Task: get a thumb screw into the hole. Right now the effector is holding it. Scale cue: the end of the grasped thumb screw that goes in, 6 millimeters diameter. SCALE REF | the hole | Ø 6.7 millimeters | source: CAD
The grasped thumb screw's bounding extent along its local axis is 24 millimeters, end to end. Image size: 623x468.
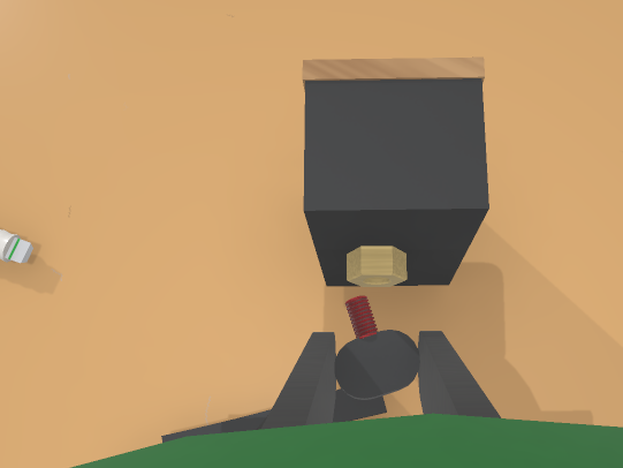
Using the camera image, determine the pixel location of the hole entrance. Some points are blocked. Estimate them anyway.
(376, 281)
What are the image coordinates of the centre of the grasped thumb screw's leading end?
(355, 300)
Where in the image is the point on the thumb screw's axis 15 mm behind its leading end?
(374, 356)
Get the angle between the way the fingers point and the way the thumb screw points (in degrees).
64
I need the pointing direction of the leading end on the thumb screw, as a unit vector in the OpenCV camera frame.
[-0.31, -0.92, 0.26]
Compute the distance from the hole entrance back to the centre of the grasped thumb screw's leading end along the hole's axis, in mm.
5
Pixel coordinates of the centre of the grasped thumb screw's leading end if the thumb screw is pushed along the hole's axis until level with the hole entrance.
(355, 280)
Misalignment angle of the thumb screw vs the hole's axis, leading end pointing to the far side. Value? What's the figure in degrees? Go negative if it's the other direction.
4
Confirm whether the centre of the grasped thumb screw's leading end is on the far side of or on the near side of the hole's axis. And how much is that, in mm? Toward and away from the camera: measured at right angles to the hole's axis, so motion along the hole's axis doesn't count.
1 mm to the near side
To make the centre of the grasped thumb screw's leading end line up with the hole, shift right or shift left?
right
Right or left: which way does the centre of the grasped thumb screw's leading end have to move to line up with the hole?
right
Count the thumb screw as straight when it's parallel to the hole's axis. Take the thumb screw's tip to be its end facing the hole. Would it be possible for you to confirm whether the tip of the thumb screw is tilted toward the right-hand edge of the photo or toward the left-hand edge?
It is tilted toward the left-hand edge.
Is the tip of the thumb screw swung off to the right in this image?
No.
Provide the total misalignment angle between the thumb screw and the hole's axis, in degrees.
18
